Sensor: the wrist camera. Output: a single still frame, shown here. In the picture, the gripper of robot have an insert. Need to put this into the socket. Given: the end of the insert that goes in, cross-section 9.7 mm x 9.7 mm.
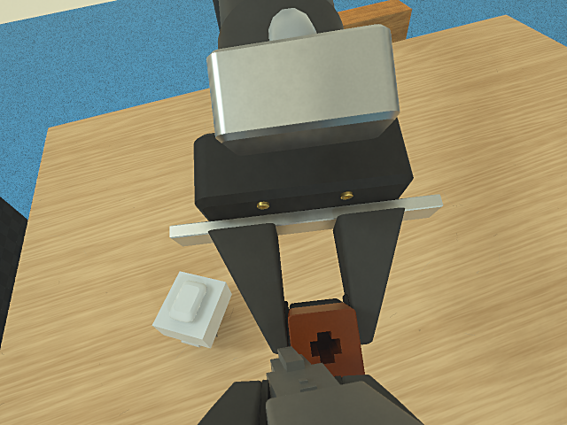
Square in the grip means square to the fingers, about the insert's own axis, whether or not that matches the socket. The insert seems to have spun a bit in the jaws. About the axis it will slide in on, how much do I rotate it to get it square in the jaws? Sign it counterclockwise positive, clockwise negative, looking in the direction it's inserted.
-5°

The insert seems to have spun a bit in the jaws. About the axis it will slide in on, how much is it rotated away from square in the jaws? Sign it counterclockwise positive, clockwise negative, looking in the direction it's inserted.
5°

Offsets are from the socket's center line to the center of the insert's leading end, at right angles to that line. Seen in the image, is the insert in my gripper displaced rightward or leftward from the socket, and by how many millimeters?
Leftward, 13.1 mm

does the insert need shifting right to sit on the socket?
yes

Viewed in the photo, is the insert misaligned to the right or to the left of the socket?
Left

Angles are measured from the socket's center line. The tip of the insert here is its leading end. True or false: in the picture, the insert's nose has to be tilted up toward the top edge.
True

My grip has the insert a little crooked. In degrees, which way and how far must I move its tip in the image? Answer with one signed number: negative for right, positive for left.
-8°

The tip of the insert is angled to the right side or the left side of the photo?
It is angled to the left side.

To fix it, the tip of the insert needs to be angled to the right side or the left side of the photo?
It needs to be angled to the right side.

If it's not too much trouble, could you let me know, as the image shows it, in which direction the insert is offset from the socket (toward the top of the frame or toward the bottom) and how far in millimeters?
Toward the bottom of the frame, 2.3 mm

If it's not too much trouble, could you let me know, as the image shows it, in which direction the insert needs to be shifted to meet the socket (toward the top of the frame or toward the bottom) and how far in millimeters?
Toward the top of the frame, 2.3 mm
